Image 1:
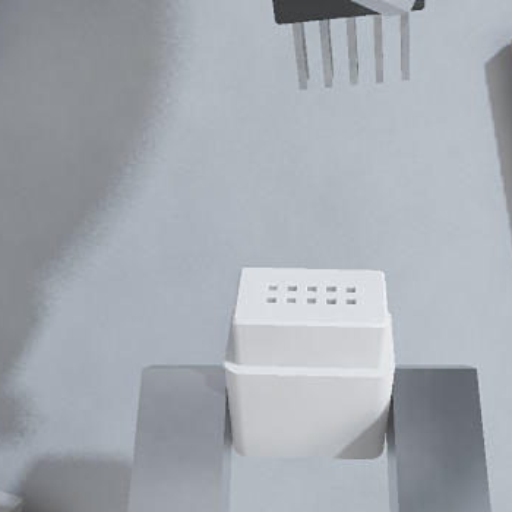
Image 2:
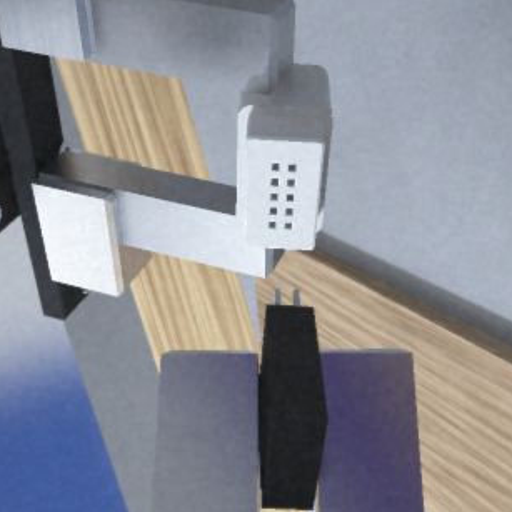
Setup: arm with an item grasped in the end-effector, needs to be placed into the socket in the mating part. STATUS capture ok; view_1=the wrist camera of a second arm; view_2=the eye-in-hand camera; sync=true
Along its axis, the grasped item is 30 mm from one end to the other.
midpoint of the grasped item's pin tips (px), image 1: [354, 78]
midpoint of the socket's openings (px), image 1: [310, 294]
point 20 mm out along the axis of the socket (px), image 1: [312, 141]
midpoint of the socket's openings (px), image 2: [282, 197]
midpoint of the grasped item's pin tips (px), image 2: [282, 323]
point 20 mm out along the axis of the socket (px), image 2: [282, 271]
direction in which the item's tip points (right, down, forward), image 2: [-0.05, -0.64, 0.77]
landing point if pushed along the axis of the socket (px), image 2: [282, 220]
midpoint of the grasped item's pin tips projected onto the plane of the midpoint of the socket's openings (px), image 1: [342, 293]
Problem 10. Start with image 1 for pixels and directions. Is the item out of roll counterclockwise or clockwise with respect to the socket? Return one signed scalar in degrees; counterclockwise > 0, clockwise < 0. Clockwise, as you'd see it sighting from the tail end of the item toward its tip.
-2
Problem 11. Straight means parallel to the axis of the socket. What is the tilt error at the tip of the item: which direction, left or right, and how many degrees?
Right, 7°
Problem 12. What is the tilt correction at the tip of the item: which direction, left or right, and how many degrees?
Left, 7°
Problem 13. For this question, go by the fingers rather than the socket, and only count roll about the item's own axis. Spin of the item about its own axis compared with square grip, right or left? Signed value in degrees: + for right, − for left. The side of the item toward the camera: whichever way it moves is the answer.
-6
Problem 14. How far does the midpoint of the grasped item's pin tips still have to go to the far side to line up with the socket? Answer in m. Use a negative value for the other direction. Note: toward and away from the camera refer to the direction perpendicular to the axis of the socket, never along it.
-0.0004
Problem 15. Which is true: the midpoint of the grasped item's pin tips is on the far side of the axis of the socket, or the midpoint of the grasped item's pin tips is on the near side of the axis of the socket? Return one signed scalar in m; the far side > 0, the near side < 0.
+0.0004
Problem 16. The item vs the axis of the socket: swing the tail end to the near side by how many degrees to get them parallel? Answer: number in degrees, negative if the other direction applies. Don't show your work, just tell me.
+2
